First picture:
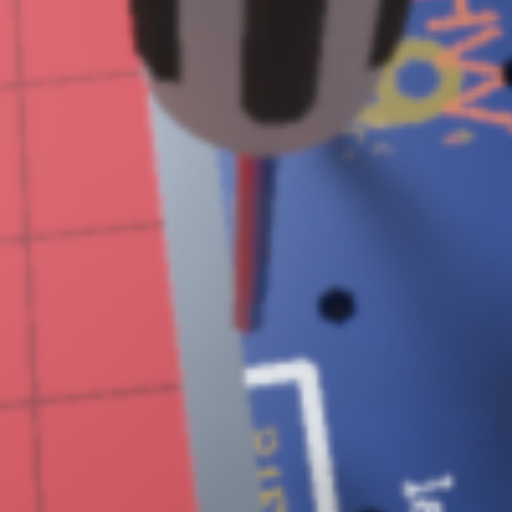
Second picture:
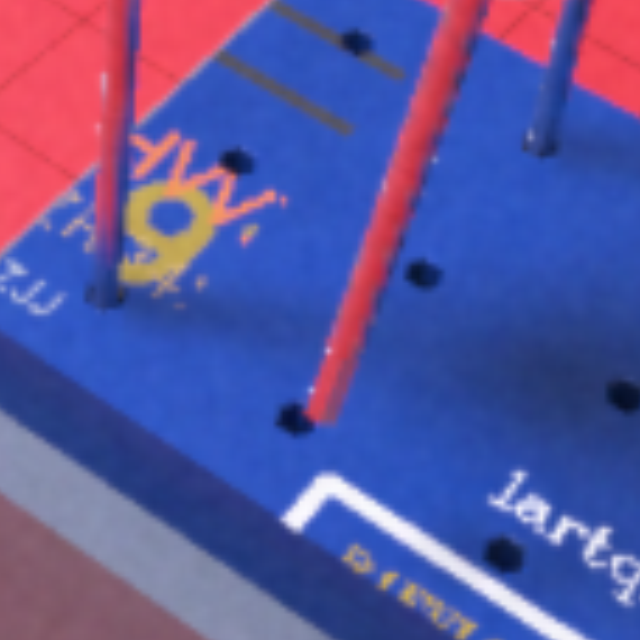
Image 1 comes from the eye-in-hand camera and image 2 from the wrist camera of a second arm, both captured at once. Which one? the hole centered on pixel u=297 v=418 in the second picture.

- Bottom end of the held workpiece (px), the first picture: [248, 320]
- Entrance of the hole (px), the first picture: [337, 306]
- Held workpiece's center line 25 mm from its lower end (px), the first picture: [253, 231]
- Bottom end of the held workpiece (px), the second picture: [322, 412]
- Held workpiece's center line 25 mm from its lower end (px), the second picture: [385, 236]
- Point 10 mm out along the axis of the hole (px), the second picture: [308, 360]
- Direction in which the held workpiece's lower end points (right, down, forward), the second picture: [-0.15, 0.69, 0.70]
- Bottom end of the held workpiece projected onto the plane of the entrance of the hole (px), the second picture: [302, 515]
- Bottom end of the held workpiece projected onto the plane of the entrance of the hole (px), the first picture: [262, 378]

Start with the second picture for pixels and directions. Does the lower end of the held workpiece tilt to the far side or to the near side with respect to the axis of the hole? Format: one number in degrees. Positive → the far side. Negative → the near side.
-3

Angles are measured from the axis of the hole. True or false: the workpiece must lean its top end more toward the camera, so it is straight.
True

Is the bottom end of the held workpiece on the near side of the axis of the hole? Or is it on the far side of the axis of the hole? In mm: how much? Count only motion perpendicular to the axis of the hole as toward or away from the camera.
11 mm to the near side

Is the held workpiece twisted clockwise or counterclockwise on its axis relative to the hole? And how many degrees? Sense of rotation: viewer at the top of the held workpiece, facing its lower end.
Can't tell exactly from this view: probably between 30 deg clockwise and 10 deg counterclockwise. I'd look again from closer, or from another side.

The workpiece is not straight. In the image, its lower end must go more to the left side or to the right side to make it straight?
right
